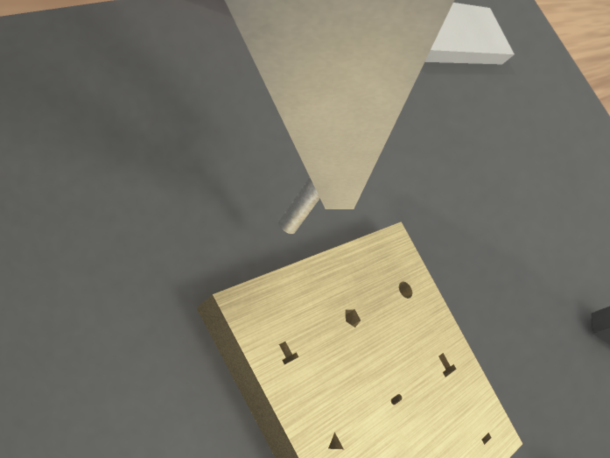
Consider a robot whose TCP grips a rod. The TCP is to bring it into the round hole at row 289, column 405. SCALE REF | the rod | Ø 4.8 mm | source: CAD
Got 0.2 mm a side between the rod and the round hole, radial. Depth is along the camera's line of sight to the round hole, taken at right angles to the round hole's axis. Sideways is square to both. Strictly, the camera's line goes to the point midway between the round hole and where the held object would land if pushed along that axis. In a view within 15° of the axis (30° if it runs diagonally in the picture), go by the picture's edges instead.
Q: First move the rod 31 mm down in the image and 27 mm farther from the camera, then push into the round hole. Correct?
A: Not yet. Swing the rod's rear end 14° down in the image and 12° closer to the camera, pivoting on its tip. Then make that move, and slide it straight in.
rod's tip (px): x=287, y=226
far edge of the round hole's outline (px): x=410, y=286
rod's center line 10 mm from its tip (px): x=308, y=197
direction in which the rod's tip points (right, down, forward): [-0.54, 0.63, 0.56]
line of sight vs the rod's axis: 59°
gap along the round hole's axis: 2 mm
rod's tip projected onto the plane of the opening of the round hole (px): x=281, y=231
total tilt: 19°
